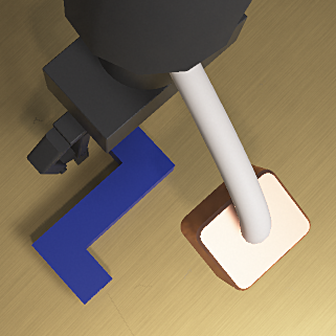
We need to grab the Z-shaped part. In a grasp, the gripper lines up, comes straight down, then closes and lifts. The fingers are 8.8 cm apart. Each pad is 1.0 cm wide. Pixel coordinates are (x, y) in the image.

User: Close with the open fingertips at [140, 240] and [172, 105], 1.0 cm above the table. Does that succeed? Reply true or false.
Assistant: false
